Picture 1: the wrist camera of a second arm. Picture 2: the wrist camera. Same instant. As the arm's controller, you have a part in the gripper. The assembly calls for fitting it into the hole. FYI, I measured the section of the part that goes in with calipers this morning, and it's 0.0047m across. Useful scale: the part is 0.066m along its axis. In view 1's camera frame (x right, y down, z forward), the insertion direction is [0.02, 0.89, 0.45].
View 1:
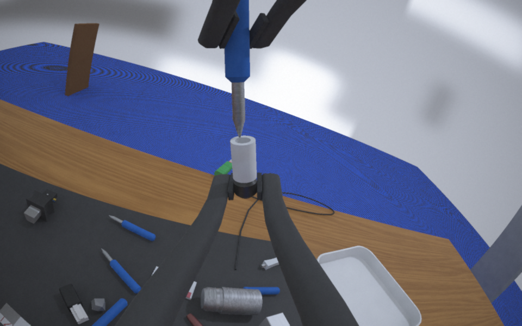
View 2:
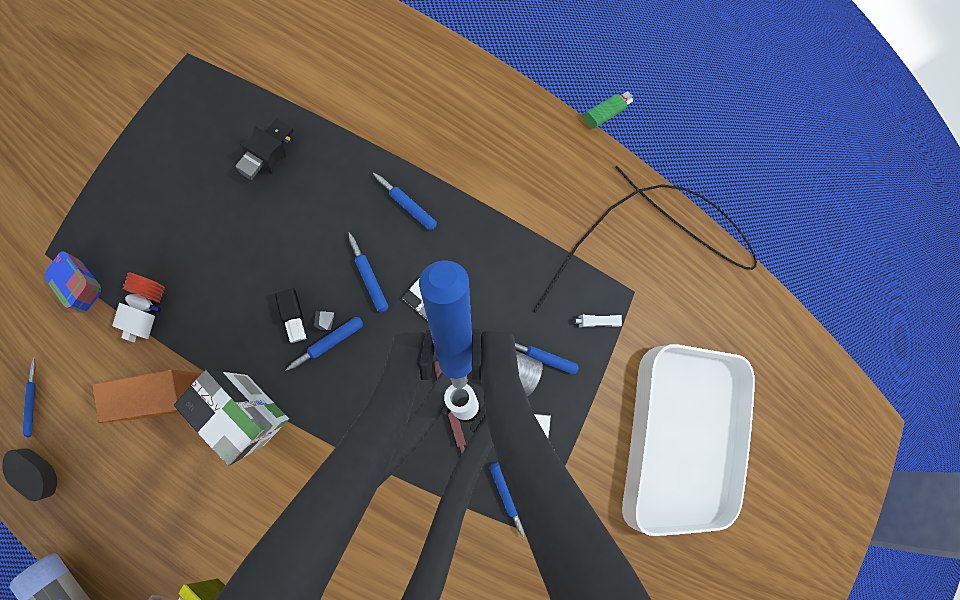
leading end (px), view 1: [239, 137]
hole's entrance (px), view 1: [242, 140]
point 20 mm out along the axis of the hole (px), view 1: [240, 85]
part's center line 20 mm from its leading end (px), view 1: [237, 83]
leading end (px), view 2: [460, 387]
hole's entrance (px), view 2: [459, 397]
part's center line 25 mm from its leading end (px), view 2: [455, 359]
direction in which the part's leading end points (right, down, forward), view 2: [0.01, 0.48, 0.88]
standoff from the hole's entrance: 0.000 m
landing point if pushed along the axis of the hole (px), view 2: [460, 387]
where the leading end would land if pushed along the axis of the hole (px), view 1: [239, 137]
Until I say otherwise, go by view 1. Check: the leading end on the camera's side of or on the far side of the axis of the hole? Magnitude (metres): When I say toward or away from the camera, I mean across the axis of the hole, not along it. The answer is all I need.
0.003 m to the far side
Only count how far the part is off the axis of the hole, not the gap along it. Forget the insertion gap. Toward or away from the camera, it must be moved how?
Toward the camera
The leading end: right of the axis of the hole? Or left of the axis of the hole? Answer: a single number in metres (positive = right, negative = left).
-0.001
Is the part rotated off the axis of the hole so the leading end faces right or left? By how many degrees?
1° left
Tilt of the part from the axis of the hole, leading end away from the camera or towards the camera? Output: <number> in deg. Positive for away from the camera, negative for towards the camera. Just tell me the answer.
-6
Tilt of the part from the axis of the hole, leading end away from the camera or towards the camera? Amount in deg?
6° towards
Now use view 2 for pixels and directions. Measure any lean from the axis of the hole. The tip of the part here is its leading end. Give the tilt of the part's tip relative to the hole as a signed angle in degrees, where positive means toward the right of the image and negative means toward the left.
-4°
